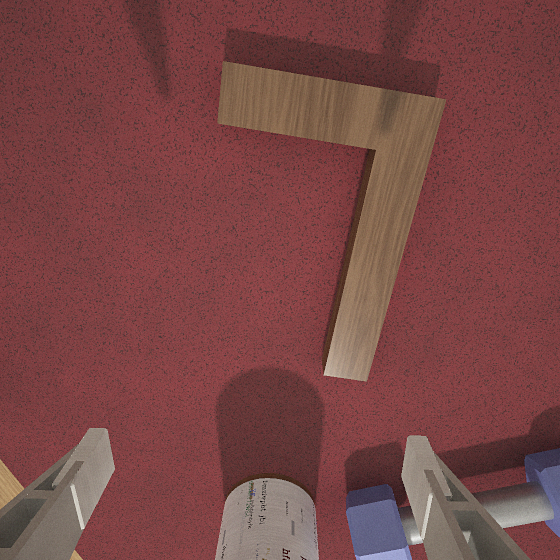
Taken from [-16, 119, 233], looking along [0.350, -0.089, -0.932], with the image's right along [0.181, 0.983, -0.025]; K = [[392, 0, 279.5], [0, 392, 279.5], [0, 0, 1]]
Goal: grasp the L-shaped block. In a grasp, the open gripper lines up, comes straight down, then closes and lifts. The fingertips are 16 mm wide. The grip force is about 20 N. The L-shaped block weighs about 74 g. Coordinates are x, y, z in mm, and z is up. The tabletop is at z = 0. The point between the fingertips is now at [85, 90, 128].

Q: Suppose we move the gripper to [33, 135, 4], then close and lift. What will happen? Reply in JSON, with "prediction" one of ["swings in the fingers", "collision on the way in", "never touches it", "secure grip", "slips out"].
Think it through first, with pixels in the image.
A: Open fingertips: [245, 211] and [418, 213]
Their height above the table: 4 mm
Way in: clear.
The fingers overlap it by 13 mm from their tips.
Width at the pads: 29 mm
Once gripped, the pads press on it head-on.
Weight: about 74 g
Center of mass: [351, 207], 18 mm horizontally from the middle of where it's gripped
The pads can hold that.
Answer: {"prediction": "secure grip"}

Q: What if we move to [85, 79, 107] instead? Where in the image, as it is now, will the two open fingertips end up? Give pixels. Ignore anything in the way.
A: [109, 411] and [362, 417]

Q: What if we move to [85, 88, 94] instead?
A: [141, 389] and [377, 394]

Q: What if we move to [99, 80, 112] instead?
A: [117, 450] and [370, 456]

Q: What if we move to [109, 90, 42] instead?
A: [189, 366] and [366, 370]
